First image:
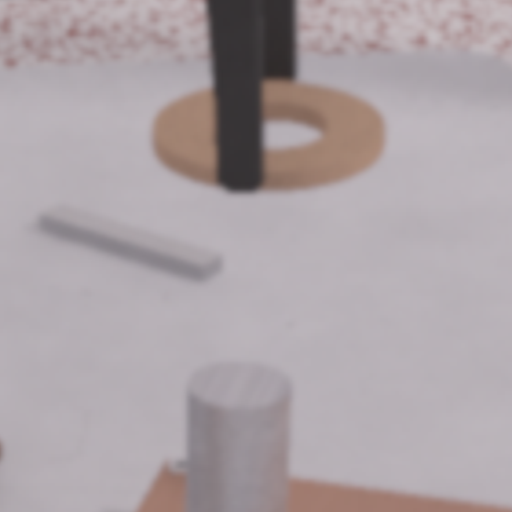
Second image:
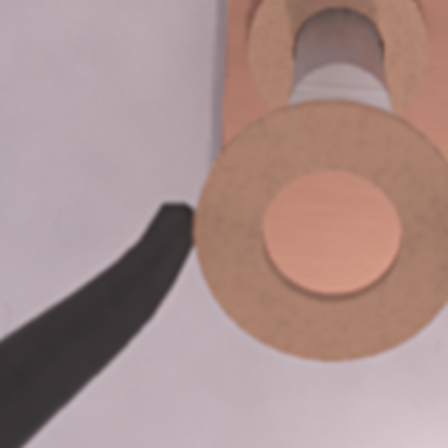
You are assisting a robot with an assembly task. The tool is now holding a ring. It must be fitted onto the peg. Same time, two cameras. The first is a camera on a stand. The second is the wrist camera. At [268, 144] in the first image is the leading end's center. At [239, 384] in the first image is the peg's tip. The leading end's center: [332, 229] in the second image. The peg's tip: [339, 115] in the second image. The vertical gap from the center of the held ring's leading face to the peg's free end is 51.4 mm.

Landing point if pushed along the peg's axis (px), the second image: [332, 136]
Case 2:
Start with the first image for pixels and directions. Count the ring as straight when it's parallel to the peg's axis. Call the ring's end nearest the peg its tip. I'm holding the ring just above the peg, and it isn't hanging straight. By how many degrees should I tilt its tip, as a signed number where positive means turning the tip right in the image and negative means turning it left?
-2°
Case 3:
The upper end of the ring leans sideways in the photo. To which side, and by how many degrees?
Left, 2°
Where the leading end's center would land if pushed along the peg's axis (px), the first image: [261, 389]
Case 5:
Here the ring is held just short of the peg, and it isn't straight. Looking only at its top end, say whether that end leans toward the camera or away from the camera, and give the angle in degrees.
Toward the camera, 2°
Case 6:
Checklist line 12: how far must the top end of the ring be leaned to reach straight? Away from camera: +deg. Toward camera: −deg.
2°
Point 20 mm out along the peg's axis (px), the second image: [340, 145]
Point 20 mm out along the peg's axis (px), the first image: [242, 292]
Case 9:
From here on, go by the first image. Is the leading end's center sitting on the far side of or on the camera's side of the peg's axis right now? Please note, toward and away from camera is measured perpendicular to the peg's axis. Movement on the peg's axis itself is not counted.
Camera's side
